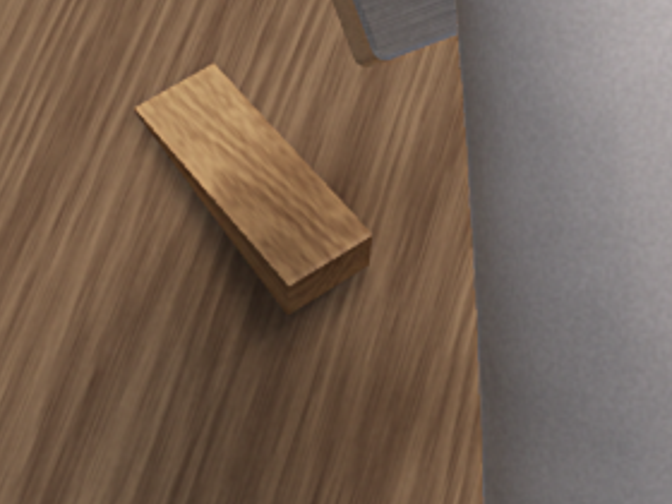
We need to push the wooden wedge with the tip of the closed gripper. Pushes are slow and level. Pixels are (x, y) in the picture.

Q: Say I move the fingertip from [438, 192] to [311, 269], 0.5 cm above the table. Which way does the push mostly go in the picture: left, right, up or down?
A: left

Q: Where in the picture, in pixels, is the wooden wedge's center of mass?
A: [269, 202]

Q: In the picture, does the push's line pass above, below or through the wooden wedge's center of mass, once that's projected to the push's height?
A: Below it

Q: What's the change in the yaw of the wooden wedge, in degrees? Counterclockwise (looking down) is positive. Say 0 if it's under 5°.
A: -26
